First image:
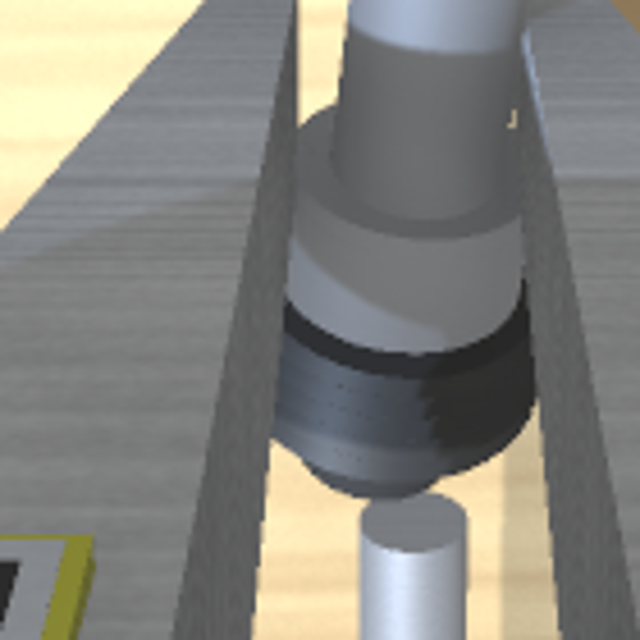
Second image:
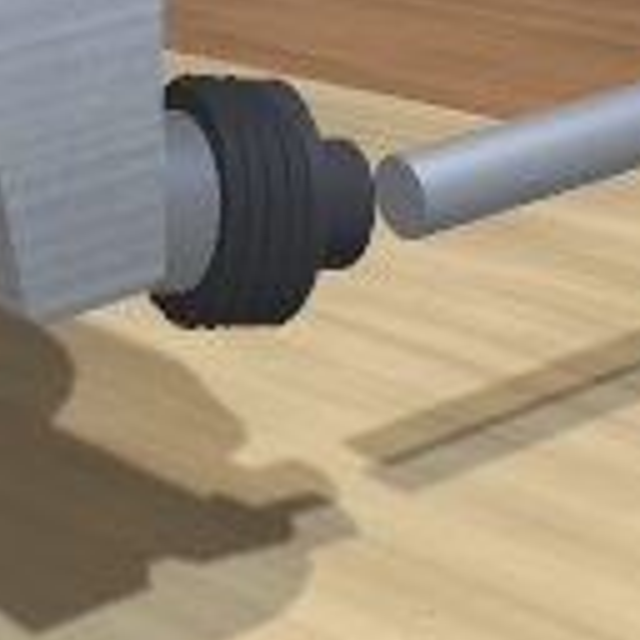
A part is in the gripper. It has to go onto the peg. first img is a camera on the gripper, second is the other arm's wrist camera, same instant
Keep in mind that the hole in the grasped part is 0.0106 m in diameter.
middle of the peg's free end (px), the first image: (413, 520)
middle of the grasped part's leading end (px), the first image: (374, 441)
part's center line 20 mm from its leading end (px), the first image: (400, 269)
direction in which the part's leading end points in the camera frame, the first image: [-0.13, 0.84, 0.53]
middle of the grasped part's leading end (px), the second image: (344, 203)
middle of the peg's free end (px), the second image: (399, 198)
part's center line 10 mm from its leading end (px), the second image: (260, 202)
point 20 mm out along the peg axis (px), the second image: (247, 244)
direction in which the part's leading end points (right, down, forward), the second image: [0.81, -0.03, 0.59]
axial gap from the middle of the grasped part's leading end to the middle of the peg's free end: 9.6 mm
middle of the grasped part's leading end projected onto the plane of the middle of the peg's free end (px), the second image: (416, 182)
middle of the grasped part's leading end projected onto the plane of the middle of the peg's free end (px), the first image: (374, 536)

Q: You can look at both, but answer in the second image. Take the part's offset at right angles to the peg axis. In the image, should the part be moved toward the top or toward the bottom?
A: Bottom

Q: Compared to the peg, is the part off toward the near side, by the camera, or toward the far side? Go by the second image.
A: Toward the near side, 4.0 mm.

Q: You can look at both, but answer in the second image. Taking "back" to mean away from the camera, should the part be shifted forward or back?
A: back

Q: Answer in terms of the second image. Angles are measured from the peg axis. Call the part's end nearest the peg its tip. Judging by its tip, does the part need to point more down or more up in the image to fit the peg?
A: up

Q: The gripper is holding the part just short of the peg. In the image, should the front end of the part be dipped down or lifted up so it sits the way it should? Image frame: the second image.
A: up

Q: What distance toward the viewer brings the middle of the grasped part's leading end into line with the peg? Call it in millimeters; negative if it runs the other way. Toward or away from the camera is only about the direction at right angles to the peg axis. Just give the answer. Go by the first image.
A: -2.4

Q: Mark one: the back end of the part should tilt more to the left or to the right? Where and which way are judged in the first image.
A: left
